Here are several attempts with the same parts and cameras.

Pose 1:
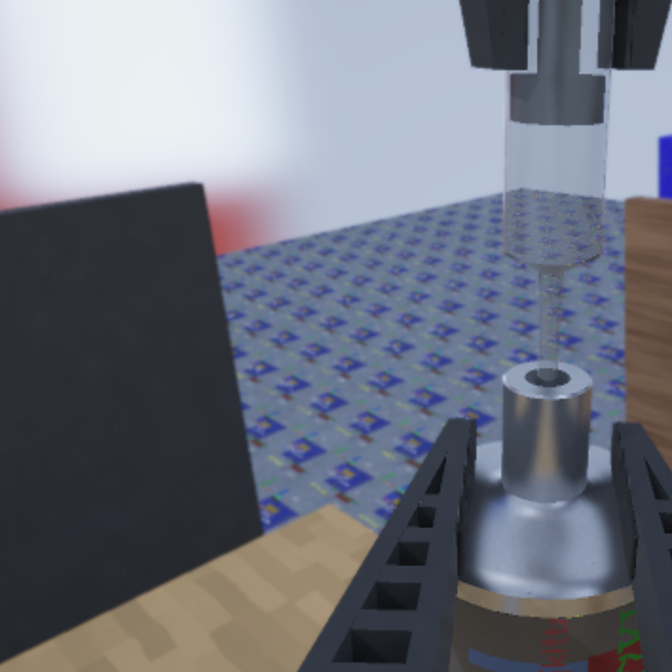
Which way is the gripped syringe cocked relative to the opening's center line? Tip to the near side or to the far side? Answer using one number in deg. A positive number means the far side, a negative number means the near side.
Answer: 0.0
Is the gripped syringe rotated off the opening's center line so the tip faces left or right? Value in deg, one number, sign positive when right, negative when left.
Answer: 0.0
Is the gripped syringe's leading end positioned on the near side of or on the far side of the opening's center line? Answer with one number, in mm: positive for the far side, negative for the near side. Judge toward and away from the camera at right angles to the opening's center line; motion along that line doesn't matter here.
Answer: 0.0
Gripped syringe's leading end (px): (547, 376)

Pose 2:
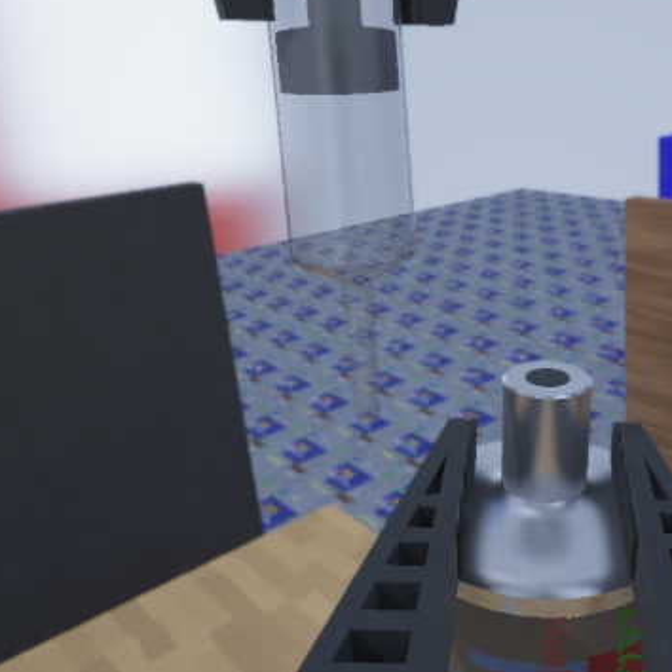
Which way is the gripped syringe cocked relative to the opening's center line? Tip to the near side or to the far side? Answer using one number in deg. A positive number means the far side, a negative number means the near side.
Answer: -7.2
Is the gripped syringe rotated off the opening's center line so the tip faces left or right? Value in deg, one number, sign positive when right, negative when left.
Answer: 2.9
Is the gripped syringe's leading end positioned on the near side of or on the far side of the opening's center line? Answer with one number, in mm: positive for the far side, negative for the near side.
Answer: -23.3
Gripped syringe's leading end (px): (368, 418)

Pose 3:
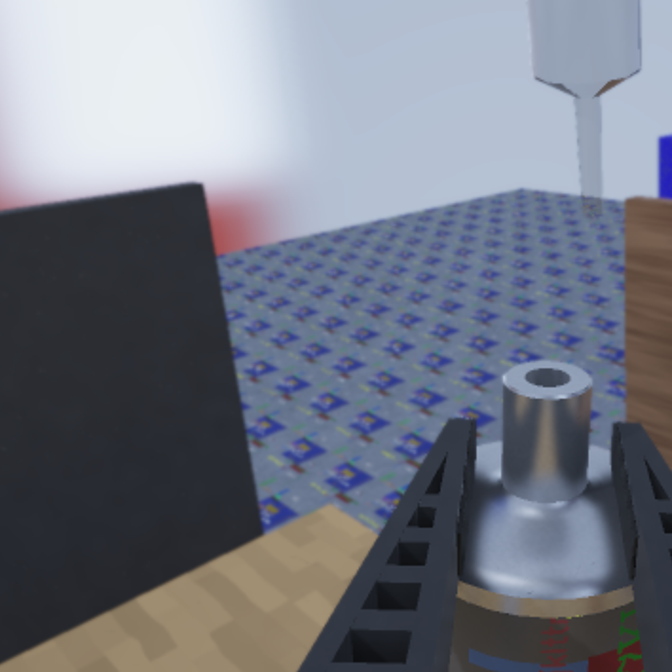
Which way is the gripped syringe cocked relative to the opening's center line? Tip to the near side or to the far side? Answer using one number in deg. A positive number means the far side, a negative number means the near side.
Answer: 8.1
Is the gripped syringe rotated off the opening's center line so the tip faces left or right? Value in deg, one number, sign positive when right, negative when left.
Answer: 5.3
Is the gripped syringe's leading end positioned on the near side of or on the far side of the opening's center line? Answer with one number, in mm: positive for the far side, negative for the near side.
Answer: -0.1
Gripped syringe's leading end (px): (592, 214)

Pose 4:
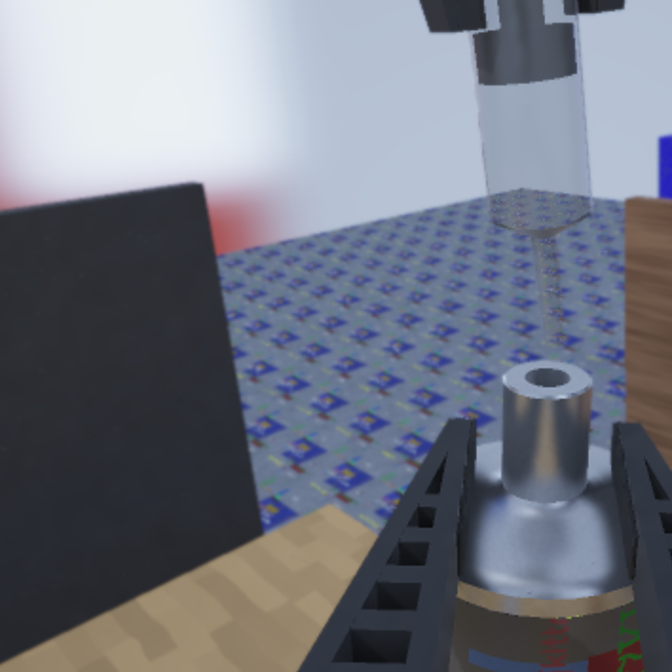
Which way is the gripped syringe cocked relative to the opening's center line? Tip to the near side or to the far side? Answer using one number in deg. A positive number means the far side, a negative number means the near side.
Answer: 3.8
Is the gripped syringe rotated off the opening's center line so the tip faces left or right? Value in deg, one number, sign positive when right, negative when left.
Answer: 7.2
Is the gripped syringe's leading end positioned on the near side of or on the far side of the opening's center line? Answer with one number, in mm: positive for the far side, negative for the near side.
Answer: -1.5
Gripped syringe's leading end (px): (554, 342)
